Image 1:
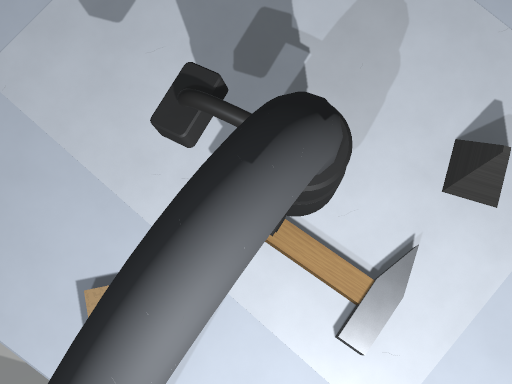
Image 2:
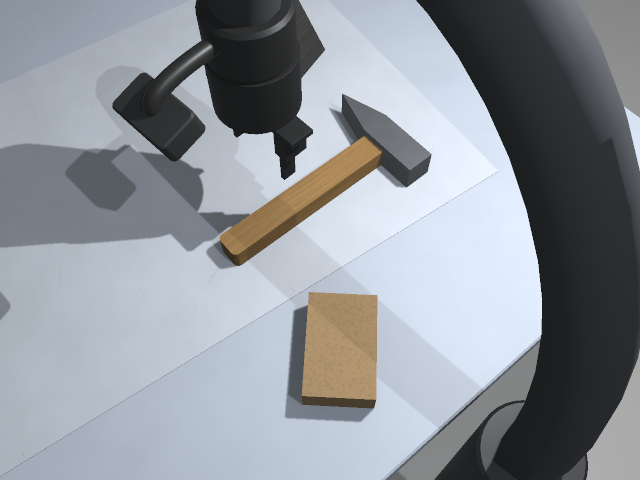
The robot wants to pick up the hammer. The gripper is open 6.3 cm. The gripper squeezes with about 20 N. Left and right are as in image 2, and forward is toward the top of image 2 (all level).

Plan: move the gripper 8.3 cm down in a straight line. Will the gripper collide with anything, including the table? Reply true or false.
true
